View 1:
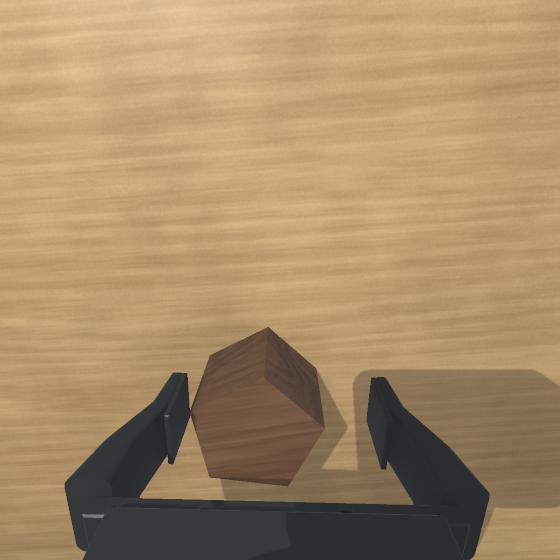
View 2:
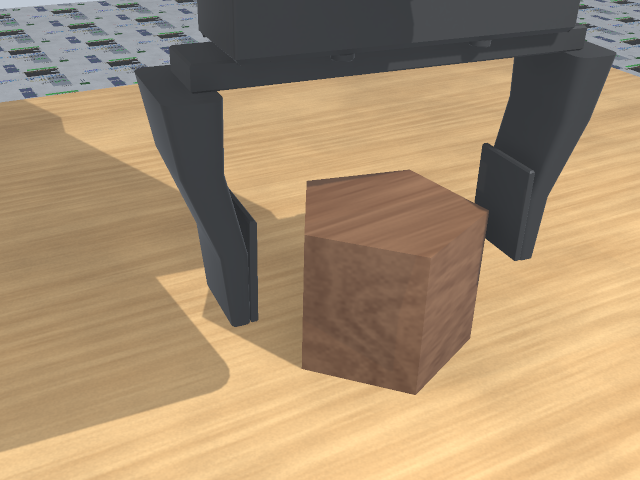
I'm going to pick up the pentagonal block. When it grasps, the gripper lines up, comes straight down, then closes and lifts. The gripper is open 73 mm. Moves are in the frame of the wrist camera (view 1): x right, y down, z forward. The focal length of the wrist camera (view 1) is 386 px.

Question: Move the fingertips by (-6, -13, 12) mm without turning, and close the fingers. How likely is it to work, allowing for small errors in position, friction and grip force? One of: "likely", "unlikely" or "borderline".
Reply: borderline

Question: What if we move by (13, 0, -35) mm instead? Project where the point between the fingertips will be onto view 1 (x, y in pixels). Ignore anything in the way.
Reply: (319, 430)

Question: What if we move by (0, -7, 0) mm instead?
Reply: (278, 380)

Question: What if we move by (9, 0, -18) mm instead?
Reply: (302, 411)
